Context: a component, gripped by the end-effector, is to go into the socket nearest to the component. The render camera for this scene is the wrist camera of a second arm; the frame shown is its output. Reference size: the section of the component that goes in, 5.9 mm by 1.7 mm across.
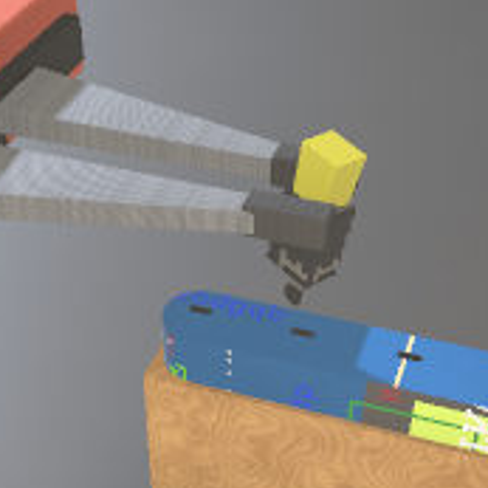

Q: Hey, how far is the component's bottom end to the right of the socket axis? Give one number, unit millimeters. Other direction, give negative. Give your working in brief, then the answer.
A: Tip at (290, 299), socket at (302, 332)
Gap along the axis ≈ 9.6 mm
Pushed straight in, it lands at (289, 328)
Its miss has a component of 13.6 px left
Scale that way ≈ 3.76 px/mm
Offset = 13.6 / 3.76 = 3.6 mm
Final answer: -3.6
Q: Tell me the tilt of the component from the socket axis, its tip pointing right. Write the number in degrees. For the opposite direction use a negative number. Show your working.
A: Tip at (290, 299)
30 mm back along its center line: (318, 205)
If it were straight, that would be at (296, 200)
The difference has a component of 21.6 px right
At about 4.19 px/mm, that's 21.6 / 4.19 = 5.2 mm
Its rear end leans asin(5.2 / 30) = 10° that way, so its tip points left
Final answer: -10
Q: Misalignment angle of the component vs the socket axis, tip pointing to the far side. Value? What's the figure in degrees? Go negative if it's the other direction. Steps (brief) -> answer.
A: Tip at (290, 299)
30 mm back along its center line: (318, 205)
If it were straight, that would be at (296, 200)
The difference has a component of 3.0 px to the near side
At about 2.29 px/mm, that's 3.0 / 2.29 = 1.3 mm
Its rear end leans asin(1.3 / 30) = 2° that way, so its tip points to the far side
Final answer: 2
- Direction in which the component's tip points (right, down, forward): [-0.16, 0.66, 0.73]
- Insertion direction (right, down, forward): [0.01, 0.71, 0.70]
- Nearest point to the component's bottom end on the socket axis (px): (304, 303)
